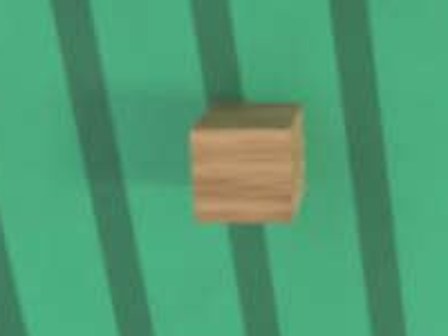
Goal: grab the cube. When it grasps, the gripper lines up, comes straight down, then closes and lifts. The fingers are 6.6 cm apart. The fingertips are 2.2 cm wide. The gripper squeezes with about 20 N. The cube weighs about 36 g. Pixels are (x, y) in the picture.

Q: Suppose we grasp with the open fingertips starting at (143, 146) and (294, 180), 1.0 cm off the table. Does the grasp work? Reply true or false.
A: false
